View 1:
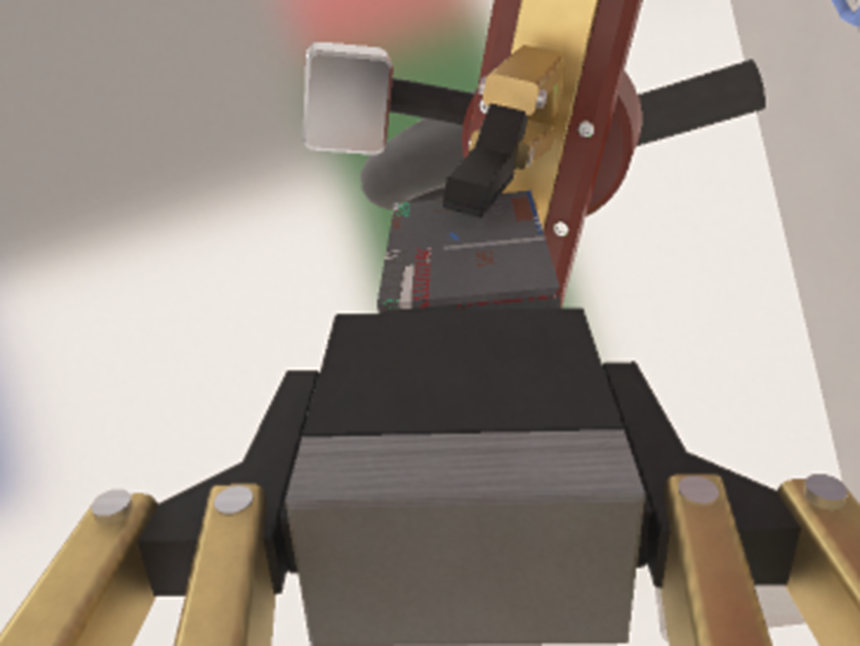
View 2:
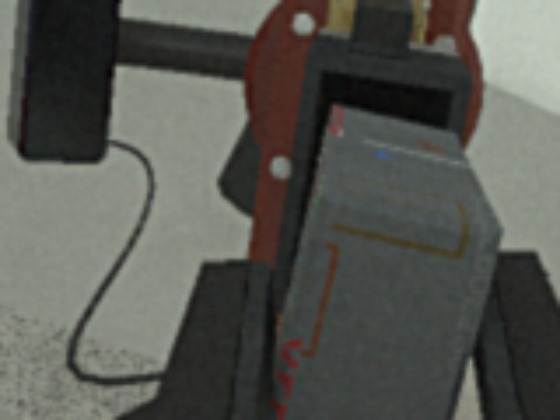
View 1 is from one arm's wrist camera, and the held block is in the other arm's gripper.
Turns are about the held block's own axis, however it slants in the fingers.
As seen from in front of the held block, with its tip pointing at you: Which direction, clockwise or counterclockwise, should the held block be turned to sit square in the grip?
Clockwise
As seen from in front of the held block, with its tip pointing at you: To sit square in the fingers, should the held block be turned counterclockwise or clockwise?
Clockwise
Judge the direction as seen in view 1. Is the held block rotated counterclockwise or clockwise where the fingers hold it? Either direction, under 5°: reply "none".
Counterclockwise
